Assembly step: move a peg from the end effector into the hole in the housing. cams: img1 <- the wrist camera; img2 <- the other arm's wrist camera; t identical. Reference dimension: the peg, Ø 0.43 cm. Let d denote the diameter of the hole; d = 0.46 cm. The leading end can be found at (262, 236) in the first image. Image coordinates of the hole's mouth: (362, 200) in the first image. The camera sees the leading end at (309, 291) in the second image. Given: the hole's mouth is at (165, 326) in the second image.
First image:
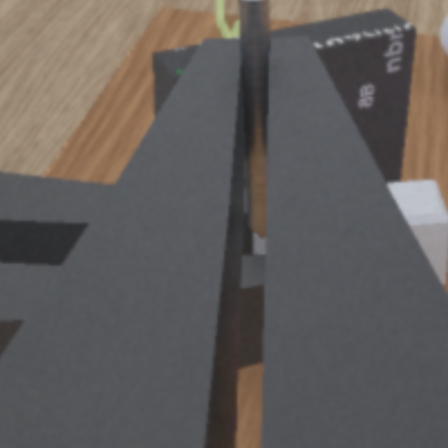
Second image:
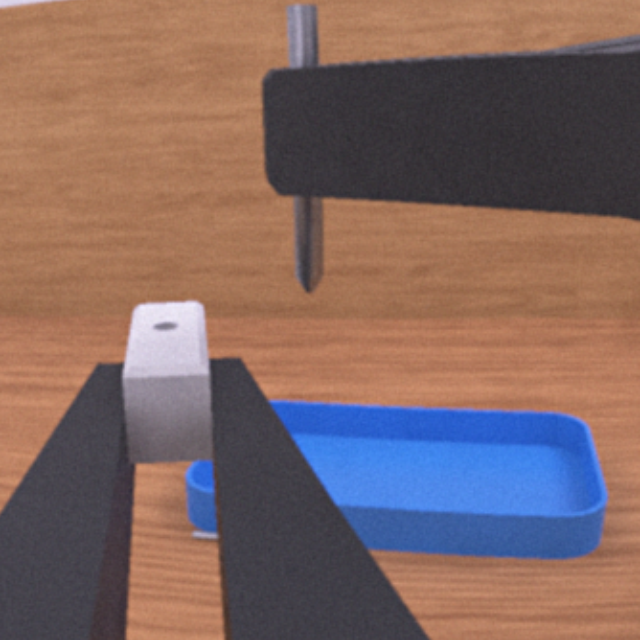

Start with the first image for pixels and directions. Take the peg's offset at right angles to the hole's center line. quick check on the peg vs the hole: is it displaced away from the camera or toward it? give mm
toward the camera, 24.0 mm
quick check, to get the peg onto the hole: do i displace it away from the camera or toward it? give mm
away from the camera, 24.0 mm
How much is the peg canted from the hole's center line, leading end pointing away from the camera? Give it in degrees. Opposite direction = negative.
0.0
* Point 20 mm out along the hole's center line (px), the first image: (364, 106)
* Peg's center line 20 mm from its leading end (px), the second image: (307, 157)
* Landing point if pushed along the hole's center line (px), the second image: (310, 358)
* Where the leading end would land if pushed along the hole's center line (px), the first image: (264, 286)
